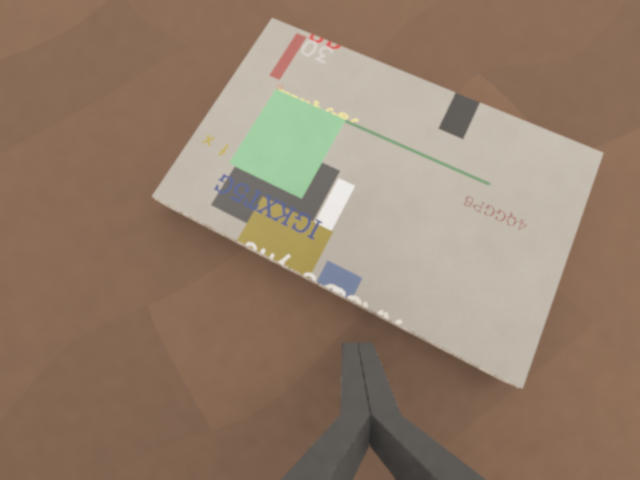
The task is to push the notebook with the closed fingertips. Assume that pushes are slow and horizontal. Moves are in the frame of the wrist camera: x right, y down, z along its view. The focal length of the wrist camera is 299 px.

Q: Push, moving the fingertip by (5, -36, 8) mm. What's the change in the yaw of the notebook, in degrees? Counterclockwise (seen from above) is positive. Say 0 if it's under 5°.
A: 0

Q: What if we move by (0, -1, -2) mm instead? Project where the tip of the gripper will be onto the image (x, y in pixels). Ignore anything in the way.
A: (358, 355)

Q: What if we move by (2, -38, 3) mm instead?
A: (362, 237)
